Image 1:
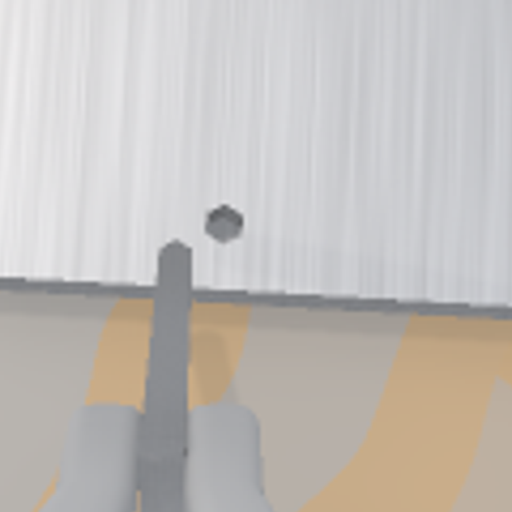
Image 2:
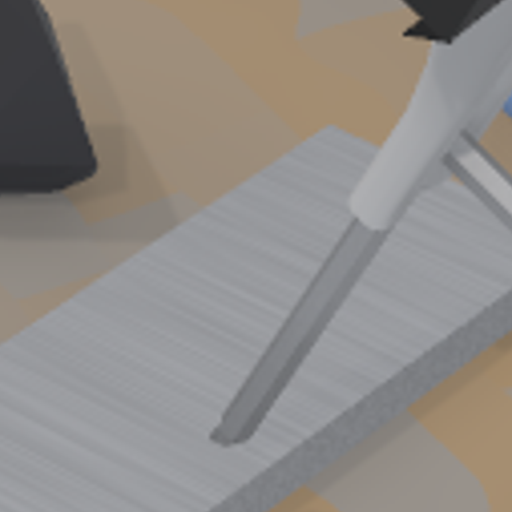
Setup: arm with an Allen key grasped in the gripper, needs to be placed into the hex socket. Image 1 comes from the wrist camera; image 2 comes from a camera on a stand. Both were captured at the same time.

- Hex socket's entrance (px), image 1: [224, 224]
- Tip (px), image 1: [176, 257]
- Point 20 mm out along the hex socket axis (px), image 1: [233, 166]
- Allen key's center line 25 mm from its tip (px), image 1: [171, 326]
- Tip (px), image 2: [234, 429]
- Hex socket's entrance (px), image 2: [229, 434]
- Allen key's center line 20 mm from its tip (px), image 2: [294, 340]
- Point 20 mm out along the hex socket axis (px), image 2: [217, 291]
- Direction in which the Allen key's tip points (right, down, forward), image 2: [-0.41, 0.38, 0.83]
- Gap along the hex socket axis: 6.8 mm
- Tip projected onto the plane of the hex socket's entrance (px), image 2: [238, 477]
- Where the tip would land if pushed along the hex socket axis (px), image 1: [174, 274]
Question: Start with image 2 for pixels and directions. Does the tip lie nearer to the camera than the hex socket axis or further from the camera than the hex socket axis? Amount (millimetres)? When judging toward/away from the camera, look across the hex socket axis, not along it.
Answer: Nearer, 8.0 mm
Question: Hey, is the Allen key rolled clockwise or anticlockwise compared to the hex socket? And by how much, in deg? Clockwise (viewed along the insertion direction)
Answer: Hard to tell from this view: probably between 4° clockwise and 25° anticlockwise. I'd look again from closer, or from another side.
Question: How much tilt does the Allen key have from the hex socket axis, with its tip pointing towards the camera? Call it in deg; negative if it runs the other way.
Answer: -24
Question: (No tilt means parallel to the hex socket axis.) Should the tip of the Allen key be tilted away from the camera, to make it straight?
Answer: No
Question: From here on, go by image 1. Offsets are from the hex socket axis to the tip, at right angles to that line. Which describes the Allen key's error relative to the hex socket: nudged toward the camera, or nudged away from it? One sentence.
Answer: It's nudged toward the camera.
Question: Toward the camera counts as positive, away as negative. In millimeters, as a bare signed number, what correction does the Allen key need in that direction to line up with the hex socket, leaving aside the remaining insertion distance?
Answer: -6.5
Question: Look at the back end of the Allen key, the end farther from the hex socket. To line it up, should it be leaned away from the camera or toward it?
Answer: Away
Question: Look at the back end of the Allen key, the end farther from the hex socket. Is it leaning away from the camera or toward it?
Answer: Toward it
